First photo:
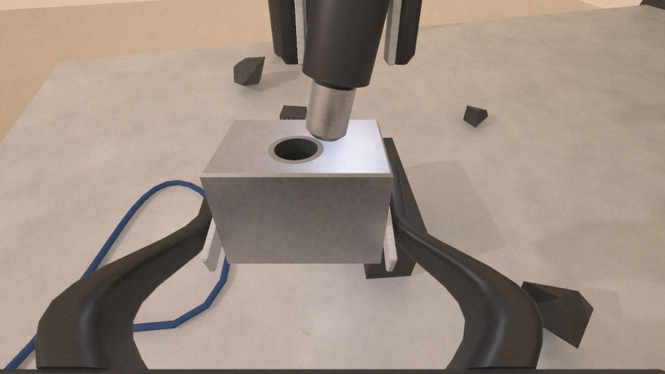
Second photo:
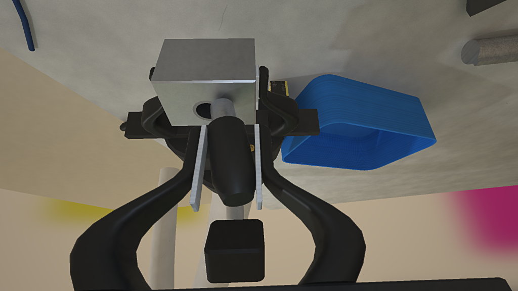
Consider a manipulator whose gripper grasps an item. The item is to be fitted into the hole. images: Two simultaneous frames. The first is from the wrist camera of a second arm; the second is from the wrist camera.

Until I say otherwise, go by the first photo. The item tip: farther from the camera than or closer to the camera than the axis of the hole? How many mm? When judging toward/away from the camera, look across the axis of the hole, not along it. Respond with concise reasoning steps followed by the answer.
The first photo: leading end at [325, 134], hole at [296, 148]
The second photo: leading end at [221, 105], hole at [207, 111]
Let g be the gap along the axis, d the offset away from the first photo's camera, and s the offset to the right in the first photo
s ≈ 7.0 mm
In the first photo it looks 2.8 mm out along the axis: 0.87 g + 0.5 d - 0.03 s = 2.8
In the second photo it looks -3.3 mm out along the axis: 0.75 g - 0.63 d - 0.21 s = -3.3
Solving: g = 1.1 mm, d = 4.2 mm
=> farther, 4.2 mm

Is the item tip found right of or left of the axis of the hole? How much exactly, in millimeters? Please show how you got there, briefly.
Leading end at [325, 134], hole at [296, 148]
Gap along the axis ≈ 1.1 mm
Pushed straight in, it lands at [325, 138]
Its miss has a component of 29.4 px right
Scale that way ≈ 4.21 px/mm
Offset = 29.4 / 4.21 = 7.0 mm
=> right, 7.0 mm

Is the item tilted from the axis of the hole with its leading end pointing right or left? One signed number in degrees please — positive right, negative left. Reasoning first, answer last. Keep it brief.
Leading end at [325, 134]
20 mm back along its center line: [341, 46]
If it were straight, that would be at [323, 45]
The difference has a component of 18.4 px right
At about 4.89 px/mm, that's 18.4 / 4.89 = 3.8 mm
Its tail end leans asin(3.8 / 20) = 11° that way, so its leading end points left
=> -11

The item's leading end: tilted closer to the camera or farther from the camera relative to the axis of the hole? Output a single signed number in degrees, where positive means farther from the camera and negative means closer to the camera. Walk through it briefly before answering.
If it were straight, the item would be seen about 63° from end-on
It's seen about 66° from end-on
Its tail end leans 66 - 63 = 3° farther from the camera, so its leading end points closer to the camera
=> -3

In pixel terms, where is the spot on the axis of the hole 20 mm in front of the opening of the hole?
[288, 57]

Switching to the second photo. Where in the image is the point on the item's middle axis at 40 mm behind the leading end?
[237, 190]

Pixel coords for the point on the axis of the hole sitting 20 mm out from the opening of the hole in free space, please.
[203, 149]

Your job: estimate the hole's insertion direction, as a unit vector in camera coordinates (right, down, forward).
[-0.03, -0.83, 0.56]

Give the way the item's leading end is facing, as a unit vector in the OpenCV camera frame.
[-0.22, -0.78, 0.59]

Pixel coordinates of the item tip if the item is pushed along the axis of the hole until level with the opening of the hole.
[221, 103]

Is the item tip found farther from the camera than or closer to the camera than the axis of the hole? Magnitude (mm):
closer, 6.1 mm

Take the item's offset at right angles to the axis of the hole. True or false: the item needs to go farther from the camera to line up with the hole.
True
